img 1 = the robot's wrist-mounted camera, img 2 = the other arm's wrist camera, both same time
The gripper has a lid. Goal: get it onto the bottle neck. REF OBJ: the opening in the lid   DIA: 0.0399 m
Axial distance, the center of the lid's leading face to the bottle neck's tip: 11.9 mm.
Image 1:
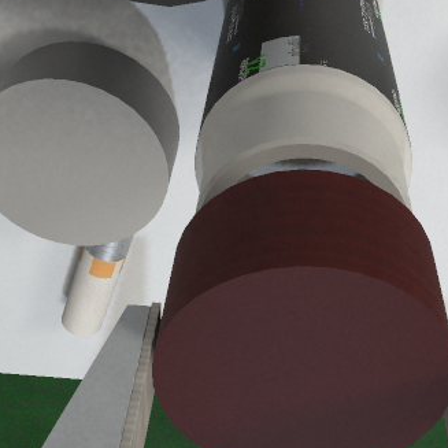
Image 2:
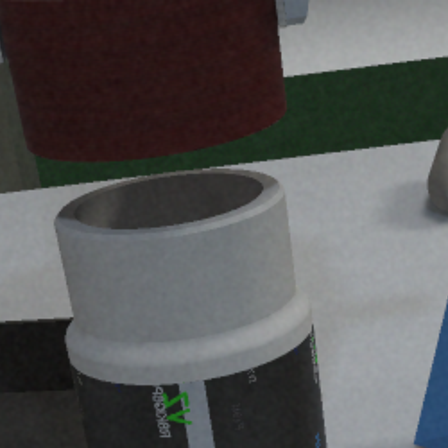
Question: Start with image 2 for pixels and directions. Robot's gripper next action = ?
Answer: It's lined up and straight, so guide it straight on.
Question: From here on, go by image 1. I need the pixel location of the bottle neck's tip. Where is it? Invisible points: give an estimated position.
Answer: (303, 234)
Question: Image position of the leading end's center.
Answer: (304, 277)
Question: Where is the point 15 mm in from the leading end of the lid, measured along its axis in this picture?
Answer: (304, 343)
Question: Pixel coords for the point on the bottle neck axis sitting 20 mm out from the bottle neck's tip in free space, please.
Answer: (304, 312)
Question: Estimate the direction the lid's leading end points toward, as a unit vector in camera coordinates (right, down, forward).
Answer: [0.00, -0.59, 0.81]
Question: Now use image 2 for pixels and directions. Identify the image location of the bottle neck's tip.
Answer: (168, 199)
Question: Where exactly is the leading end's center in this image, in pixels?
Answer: (156, 126)
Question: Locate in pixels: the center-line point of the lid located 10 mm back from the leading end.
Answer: (146, 61)
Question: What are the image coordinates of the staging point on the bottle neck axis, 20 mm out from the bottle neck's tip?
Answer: (148, 74)
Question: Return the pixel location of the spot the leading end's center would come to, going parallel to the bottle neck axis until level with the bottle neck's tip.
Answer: (168, 199)
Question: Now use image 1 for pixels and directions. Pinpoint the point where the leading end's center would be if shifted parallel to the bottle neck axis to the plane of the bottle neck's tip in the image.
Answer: (304, 234)
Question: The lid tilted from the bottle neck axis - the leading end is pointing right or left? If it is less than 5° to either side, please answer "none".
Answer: none
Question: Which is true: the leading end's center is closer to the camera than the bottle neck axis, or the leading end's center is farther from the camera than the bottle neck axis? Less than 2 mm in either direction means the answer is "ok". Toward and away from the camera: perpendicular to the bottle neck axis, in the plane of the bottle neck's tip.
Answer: ok
